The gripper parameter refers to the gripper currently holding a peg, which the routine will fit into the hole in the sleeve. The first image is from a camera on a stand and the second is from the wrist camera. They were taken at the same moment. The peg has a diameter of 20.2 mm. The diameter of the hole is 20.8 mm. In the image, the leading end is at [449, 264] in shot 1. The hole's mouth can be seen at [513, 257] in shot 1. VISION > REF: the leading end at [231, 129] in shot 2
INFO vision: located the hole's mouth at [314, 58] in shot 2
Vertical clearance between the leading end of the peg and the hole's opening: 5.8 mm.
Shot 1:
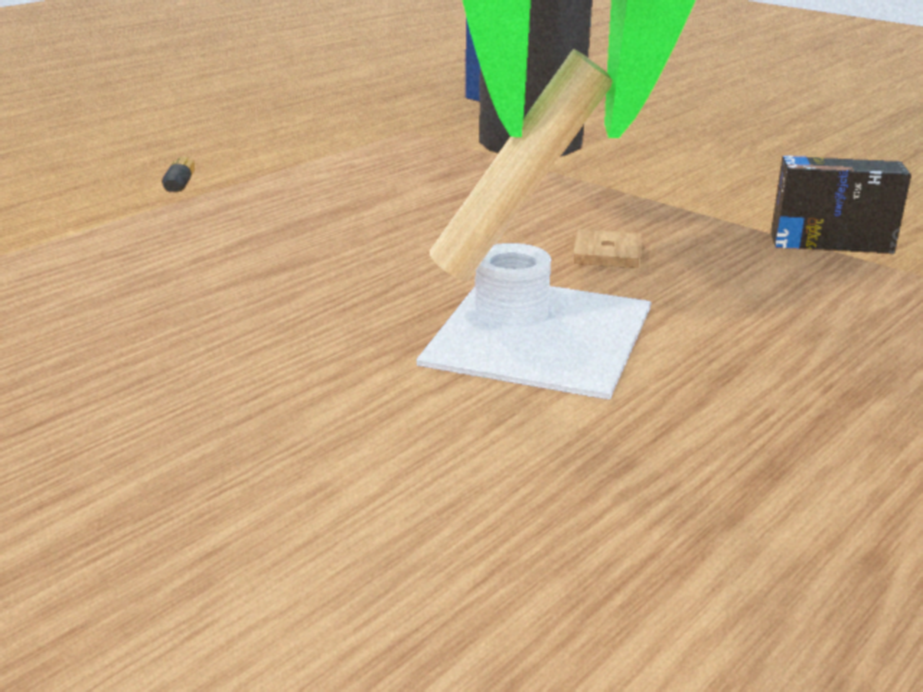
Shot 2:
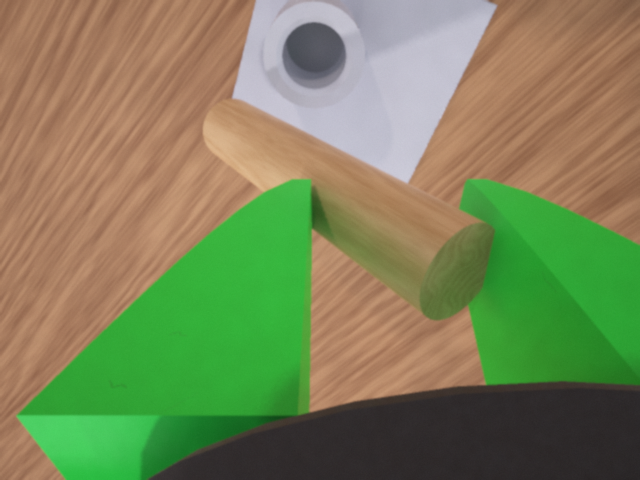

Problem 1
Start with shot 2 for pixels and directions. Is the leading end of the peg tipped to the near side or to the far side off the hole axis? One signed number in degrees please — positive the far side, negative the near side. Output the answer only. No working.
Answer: +15
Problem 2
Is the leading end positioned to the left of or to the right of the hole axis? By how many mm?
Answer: 18.8 mm left
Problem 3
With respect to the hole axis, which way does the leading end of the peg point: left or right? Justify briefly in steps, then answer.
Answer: Leading end at [231, 129]
50 mm back along its center line: [313, 180]
If it were straight, that would be at [199, 202]
The difference has a component of 103.1 px right
At about 4.03 px/mm, that's 103.1 / 4.03 = 25.6 mm
Its back end leans asin(25.6 / 50) = 31° that way, so its leading end points left
=> Left
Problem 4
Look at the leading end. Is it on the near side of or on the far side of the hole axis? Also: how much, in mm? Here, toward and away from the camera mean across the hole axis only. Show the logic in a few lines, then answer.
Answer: Shot 2: leading end at [231, 129], hole at [314, 58]
Shot 1: leading end at [449, 264], hole at [513, 257]
Let g be the gap along the axis, d the offset away from shot 2's camera, and s the offset to the right in shot 2
s ≈ -18.8 mm
In shot 2 it looks 23.9 mm out along the axis: 0.22 g + 0.94 d + 0.27 s = 23.9
In shot 1 it looks -3.8 mm out along the axis: 0.92 g - 0.38 d - 0.11 s = -3.8
Solving: g = 5.8 mm, d = 29.5 mm
=> 29.5 mm to the far side
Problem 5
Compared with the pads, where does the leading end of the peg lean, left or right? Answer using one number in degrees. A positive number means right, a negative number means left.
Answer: -34
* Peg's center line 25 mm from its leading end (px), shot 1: [483, 217]
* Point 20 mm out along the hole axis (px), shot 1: [514, 214]
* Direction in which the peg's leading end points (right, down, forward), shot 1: [-0.57, 0.75, 0.35]
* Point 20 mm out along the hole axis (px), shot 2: [313, 74]
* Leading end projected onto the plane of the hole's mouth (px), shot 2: [234, 123]
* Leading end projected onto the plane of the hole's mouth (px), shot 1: [449, 277]
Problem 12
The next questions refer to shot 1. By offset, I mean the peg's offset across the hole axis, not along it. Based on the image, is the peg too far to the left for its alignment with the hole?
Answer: Yes
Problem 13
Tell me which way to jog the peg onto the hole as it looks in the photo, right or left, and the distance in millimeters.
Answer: Right, 27.0 millimeters
